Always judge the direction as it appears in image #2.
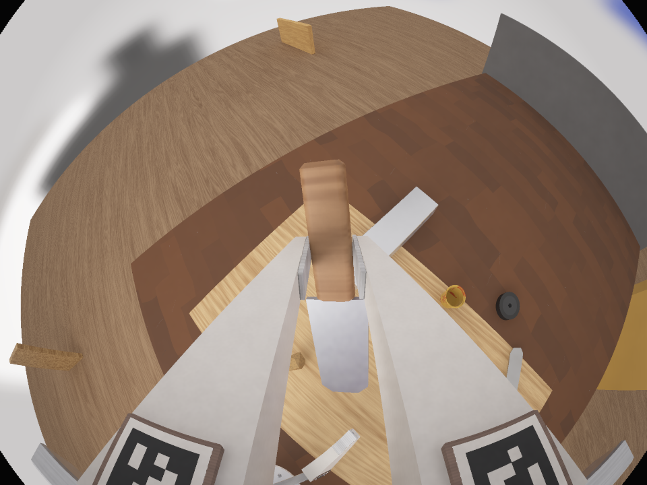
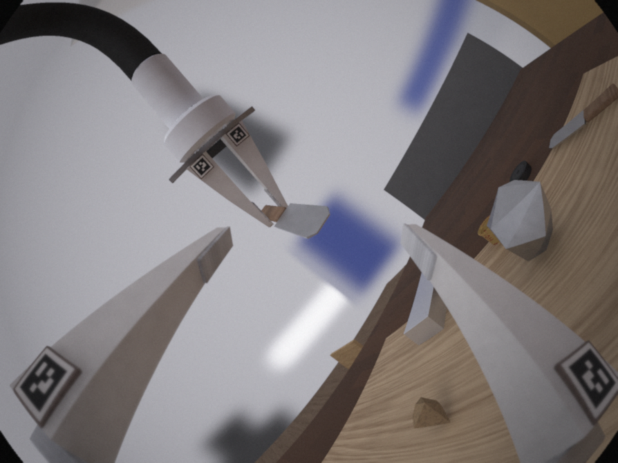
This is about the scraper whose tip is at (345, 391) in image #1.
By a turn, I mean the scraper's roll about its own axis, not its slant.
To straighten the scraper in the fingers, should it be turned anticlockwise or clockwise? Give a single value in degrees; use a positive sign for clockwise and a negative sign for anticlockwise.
9

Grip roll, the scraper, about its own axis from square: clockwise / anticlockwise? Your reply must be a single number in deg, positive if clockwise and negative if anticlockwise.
-9
